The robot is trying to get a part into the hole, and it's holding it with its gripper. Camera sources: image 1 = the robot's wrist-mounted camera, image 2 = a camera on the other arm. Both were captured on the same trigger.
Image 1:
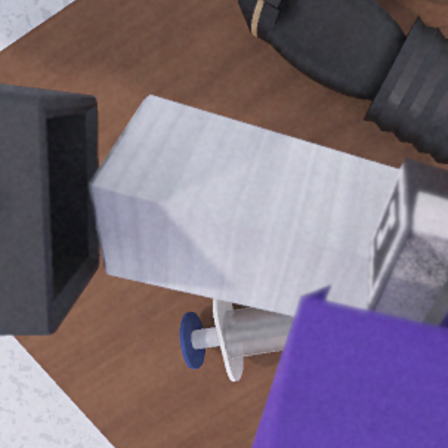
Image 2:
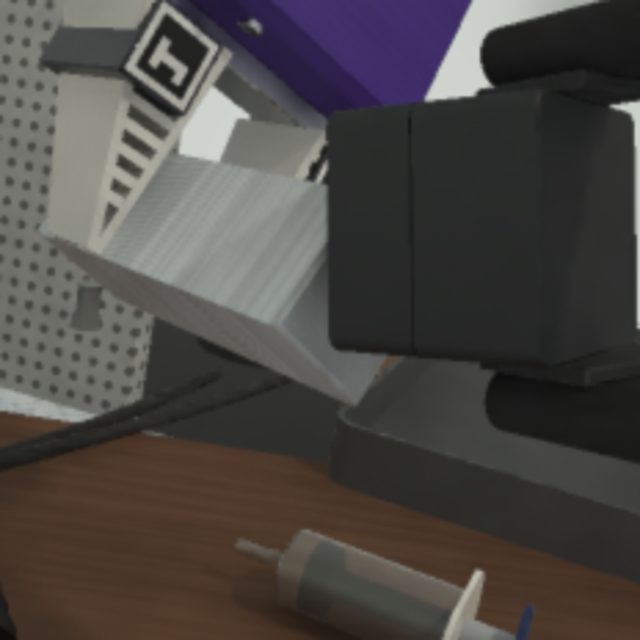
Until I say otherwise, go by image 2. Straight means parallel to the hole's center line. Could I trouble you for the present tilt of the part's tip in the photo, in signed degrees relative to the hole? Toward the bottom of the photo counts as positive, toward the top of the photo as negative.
+11°
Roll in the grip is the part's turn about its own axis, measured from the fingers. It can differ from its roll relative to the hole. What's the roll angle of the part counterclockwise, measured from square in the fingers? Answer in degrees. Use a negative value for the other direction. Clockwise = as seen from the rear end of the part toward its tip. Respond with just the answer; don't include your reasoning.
11
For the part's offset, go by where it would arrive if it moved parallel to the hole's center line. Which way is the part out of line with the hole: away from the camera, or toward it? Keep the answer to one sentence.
It is out of line toward the camera.
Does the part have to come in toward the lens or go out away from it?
out
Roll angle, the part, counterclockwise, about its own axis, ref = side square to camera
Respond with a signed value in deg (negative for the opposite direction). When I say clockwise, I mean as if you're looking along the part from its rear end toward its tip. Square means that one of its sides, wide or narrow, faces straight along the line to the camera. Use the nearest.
21
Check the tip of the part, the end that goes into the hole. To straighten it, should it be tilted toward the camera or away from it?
Away from it
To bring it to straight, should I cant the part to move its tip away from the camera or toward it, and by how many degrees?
Tip away from the camera, 9°
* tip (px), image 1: x=123, y=184
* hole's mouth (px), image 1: x=77, y=201
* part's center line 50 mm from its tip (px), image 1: x=360, y=246
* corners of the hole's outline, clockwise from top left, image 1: x=49, y=120, x=94, y=113, x=97, y=256, x=56, y=311
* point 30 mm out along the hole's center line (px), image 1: x=252, y=212
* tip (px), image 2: x=362, y=303
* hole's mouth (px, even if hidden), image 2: x=393, y=230
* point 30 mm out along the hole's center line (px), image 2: x=257, y=231
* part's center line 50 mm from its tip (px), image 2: x=194, y=247
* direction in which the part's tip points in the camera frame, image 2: [0.69, 0.17, -0.71]
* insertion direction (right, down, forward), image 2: [0.81, -0.02, -0.59]
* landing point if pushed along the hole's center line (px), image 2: x=388, y=304
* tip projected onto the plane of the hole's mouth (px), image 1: x=93, y=182
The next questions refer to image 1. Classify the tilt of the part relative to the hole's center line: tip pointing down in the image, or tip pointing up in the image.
up
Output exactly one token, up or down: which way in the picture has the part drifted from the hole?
up
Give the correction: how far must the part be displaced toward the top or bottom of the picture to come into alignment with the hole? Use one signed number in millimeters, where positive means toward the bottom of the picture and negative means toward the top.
+4 mm
